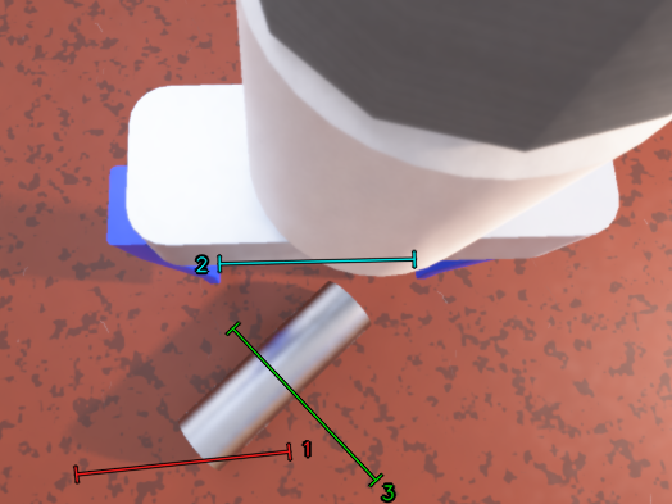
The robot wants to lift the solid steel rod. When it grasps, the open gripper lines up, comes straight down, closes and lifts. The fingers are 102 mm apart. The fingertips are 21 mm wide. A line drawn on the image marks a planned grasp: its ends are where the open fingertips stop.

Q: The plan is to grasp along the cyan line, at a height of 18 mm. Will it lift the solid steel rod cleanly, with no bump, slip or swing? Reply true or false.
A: false
